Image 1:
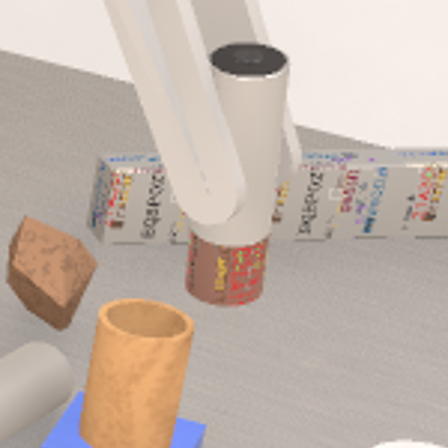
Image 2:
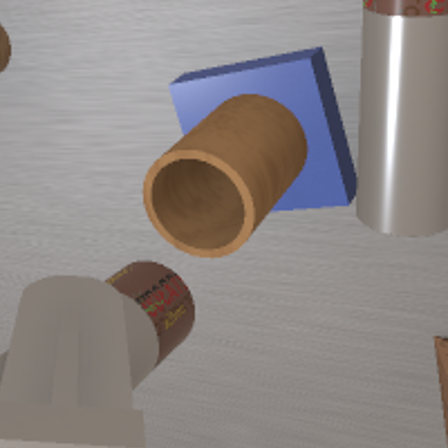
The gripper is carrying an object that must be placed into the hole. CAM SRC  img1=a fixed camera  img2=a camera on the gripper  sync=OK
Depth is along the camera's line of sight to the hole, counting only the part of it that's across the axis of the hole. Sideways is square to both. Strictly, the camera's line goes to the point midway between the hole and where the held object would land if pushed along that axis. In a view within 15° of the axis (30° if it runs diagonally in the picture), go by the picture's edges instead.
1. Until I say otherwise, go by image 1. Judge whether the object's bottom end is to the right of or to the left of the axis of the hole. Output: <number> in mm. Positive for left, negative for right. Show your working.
Tip at (223, 286), hole at (146, 319)
Gap along the axis ≈ 5.4 mm
Pushed straight in, it lands at (220, 304)
Its miss has a component of 69.4 px right
Scale that way ≈ 3.74 px/mm
Offset = 69.4 / 3.74 = 18.6 mm
Final answer: -18.6
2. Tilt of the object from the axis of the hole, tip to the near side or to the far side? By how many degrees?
far side, 8°
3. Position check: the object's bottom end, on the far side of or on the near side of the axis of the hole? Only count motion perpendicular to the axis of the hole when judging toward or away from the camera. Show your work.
Image 1: tip at (223, 286), hole at (146, 319)
Image 2: tip at (152, 304), hole at (196, 204)
Let g be the gap along the axis, d the offset away from image 1's camera, and s the offset to the right in image 1
s ≈ 18.6 mm
In image 1 it looks 12.6 mm out along the axis: 0.9 g + 0.43 d - 0.01 s = 12.6
In image 2 it looks 8.2 mm across the axis (right is positive): 0.9 d - 0.45 s = 8.2
Solving: g = 5.4 mm, d = 18.4 mm
Final answer: far side
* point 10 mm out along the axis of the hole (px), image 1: (152, 287)
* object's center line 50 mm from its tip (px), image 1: (240, 127)
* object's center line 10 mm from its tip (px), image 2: (133, 320)
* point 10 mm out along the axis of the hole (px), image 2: (177, 224)
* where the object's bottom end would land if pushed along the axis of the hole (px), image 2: (162, 292)
